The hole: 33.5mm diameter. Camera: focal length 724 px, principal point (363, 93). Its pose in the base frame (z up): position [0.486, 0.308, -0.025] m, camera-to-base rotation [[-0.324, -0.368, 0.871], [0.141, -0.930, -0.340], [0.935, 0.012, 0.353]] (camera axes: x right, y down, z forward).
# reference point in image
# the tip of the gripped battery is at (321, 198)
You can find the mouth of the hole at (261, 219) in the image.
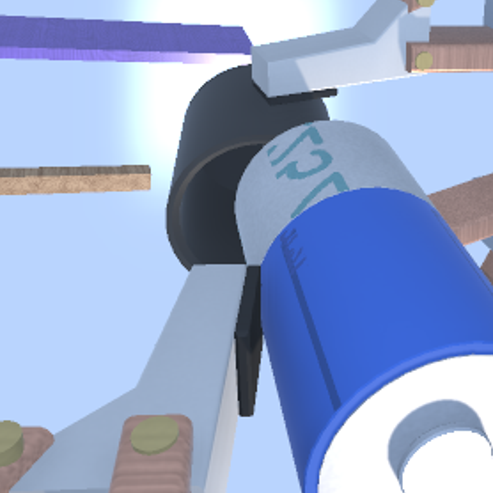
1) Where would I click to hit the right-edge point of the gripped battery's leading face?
(403, 182)
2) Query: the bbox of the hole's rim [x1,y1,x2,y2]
[179, 147, 339, 286]
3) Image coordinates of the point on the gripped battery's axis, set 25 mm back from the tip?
(358, 275)
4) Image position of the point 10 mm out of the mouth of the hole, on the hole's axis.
(262, 245)
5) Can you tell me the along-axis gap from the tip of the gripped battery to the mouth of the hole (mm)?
12.3
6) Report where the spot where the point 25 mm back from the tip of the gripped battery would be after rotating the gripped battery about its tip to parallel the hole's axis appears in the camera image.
(337, 276)
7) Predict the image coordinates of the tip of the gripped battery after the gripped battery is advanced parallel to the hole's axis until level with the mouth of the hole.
(316, 169)
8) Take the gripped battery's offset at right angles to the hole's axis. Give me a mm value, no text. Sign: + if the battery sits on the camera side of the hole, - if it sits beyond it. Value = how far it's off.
10.1
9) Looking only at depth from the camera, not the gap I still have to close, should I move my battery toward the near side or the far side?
Toward the far side.
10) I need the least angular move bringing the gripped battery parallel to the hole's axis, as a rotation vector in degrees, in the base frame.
[0, -8, 0]
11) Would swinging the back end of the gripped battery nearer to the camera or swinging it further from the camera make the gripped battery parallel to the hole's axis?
Nearer
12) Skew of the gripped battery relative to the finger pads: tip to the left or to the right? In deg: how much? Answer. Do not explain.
14° left
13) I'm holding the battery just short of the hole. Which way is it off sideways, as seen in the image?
Right.
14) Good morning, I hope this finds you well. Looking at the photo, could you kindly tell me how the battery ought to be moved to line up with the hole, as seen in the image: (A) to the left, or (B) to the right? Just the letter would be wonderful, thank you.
A
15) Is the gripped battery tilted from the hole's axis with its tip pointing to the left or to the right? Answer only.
Left
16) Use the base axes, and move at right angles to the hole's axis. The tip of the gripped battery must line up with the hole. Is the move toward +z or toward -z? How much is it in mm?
10.0 mm -z
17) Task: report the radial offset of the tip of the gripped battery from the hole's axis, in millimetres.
16.0
